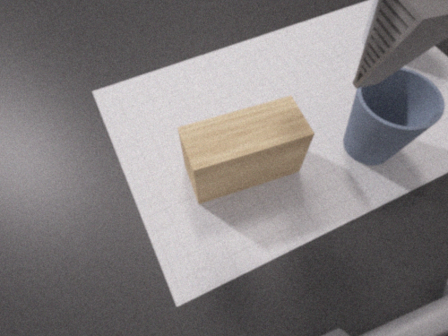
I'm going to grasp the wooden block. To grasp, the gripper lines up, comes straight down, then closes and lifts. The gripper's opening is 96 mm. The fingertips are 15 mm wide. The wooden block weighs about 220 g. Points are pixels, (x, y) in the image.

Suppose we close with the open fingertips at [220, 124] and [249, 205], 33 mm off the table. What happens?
It's held firmly, and lifts cleanly.
